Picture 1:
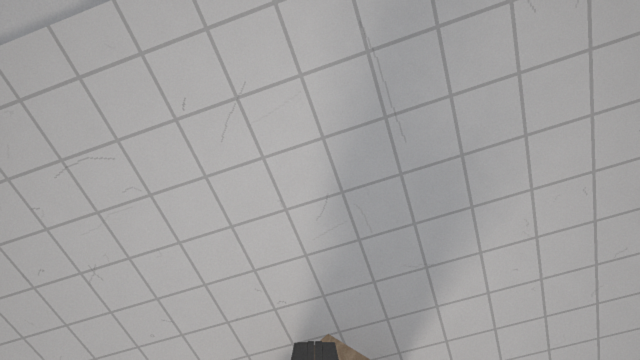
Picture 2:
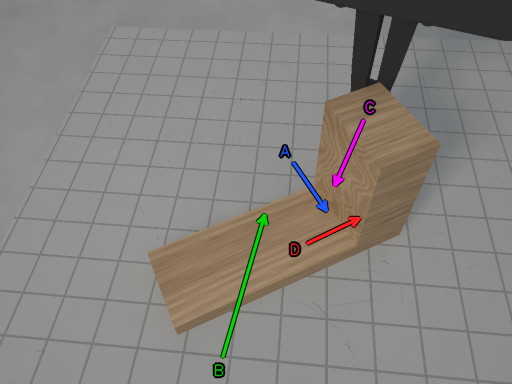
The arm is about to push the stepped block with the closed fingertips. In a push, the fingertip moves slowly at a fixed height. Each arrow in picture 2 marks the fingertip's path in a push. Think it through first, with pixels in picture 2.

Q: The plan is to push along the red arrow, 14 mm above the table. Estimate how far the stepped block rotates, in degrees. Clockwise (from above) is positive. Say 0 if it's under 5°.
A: Center of mass: (329, 199)
Path: (307, 243) to (358, 218)
Looking along the push, its line passes 11 mm right of the center of mass.
Pushing on the right turns it counterclockwise.
Answer: -22
